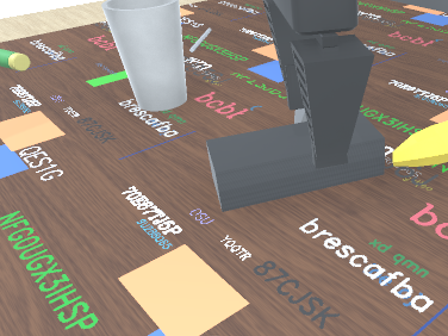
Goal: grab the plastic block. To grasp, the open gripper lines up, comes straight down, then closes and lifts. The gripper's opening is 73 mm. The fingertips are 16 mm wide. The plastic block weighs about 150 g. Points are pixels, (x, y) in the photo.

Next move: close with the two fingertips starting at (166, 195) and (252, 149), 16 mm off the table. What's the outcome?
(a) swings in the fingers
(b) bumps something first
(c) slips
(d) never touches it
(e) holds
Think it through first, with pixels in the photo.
Way in: a finger hits the plastic block at (251, 132).
Answer: b
